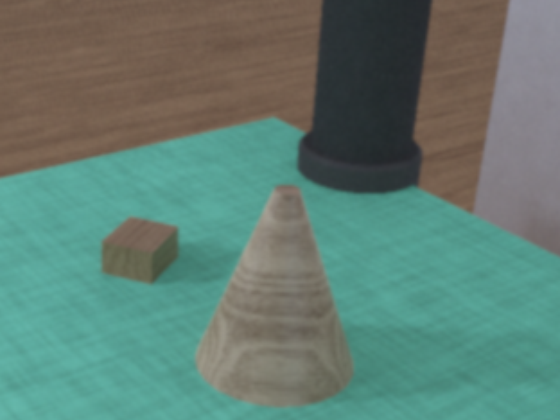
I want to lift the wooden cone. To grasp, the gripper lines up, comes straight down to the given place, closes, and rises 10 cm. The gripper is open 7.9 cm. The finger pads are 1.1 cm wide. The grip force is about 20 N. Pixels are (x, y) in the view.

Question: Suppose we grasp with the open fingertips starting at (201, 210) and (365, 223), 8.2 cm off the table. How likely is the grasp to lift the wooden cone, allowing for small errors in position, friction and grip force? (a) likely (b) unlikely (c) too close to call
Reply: a
